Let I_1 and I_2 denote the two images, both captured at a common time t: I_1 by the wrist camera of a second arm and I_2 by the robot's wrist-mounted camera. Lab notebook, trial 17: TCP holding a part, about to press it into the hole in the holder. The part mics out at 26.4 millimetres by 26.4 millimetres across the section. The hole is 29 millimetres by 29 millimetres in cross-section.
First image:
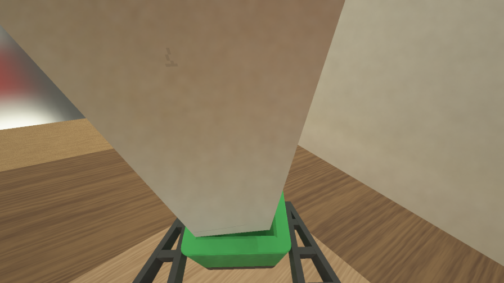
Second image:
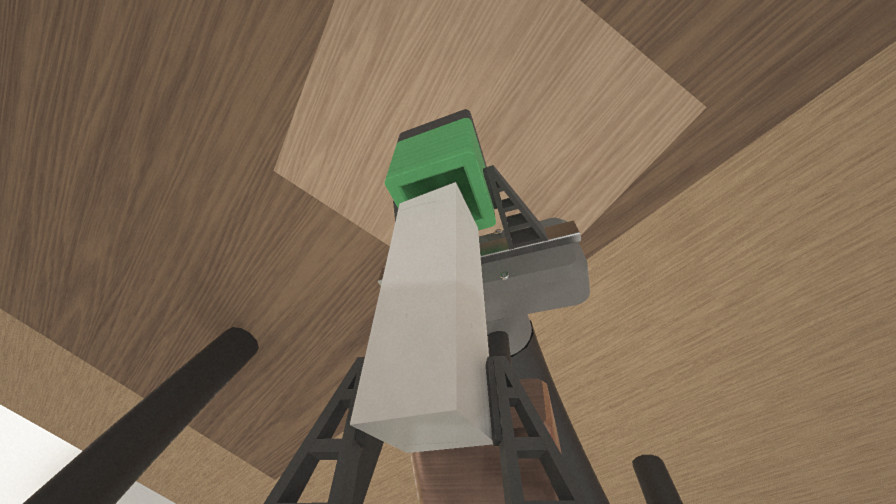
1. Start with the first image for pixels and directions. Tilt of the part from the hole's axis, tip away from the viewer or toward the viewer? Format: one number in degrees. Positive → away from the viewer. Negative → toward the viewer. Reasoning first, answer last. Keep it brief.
Tip at x=232, y=197
50 mm back along its center line: x=214, y=86
If it were straight, that would be at x=214, y=86
The difference has a component of 0.0 px away from the viewer
At about 2.74 px/mm, that's 0.0 / 2.74 = 0.0 mm
Its tail end leans asin(0.0 / 50) = 0° that way
Final answer: 0

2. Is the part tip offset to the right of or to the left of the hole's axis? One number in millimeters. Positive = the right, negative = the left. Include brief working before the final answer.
Tip at x=232, y=197, hole at x=238, y=199
Gap along the axis ≈ 5.7 mm
Pushed straight in, it lands at x=233, y=203
Its miss has a component of 5.1 px to the left
Scale that way ≈ 2.32 px/mm
Offset = 5.1 / 2.32 = 2.2 mm
Final answer: -2.2

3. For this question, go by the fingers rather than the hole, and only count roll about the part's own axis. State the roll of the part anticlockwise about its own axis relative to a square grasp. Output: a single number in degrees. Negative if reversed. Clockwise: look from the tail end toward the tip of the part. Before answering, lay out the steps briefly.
Across its tip, its midline runs from x=199, y=200 to x=264, y=195
Square in the fingers, that would run from x=203, y=187 to x=263, y=208
So it's rolled about 24° anticlockwise
Final answer: 24
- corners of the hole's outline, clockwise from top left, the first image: x=209, y=171, x=268, y=170, x=274, y=235, x=198, y=236
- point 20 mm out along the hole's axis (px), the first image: x=235, y=175
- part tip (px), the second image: x=440, y=216
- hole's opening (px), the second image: x=443, y=204
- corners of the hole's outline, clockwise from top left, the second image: x=400, y=187, x=463, y=167, x=482, y=220, x=426, y=235
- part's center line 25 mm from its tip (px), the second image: x=437, y=255
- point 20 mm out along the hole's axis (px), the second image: x=441, y=233
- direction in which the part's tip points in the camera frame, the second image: [0.02, -0.70, 0.72]
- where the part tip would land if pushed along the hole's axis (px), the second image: x=440, y=208

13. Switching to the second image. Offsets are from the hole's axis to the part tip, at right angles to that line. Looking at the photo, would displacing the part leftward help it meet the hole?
No

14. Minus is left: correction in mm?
1.1 mm
